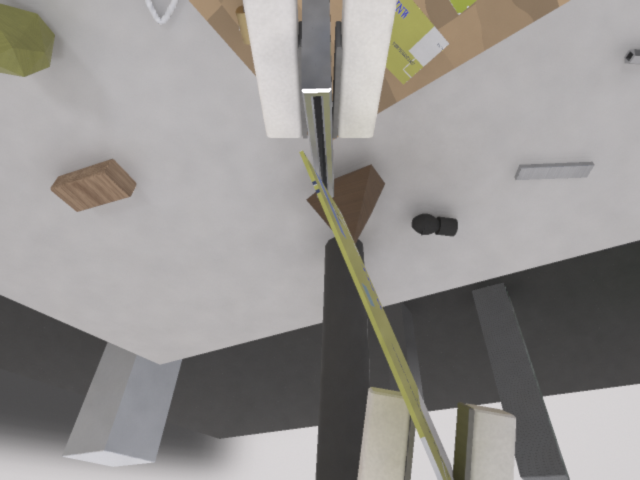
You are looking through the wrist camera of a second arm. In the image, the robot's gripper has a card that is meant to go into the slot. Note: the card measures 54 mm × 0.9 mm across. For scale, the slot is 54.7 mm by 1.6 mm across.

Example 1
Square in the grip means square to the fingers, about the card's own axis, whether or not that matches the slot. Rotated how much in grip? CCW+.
+11°
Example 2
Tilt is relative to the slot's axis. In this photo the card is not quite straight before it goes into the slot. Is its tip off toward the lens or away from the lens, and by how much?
Away from the lens, 2°
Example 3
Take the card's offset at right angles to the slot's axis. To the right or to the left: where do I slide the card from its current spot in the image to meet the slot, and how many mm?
To the left, 0.7 mm
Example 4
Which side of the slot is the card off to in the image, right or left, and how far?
Right, 0.7 mm
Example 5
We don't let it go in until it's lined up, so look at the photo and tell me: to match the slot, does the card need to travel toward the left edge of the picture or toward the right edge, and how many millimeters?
Toward the left edge, 0.7 mm
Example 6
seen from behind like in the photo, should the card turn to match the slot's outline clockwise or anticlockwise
clockwise
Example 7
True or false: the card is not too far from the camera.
False
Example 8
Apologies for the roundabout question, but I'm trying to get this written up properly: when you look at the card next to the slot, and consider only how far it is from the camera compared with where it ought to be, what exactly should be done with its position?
Move it closer to the camera
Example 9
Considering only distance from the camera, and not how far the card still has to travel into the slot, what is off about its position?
It is too far from the camera
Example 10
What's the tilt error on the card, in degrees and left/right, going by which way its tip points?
21° left
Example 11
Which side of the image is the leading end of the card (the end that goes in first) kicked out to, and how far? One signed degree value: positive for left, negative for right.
21°
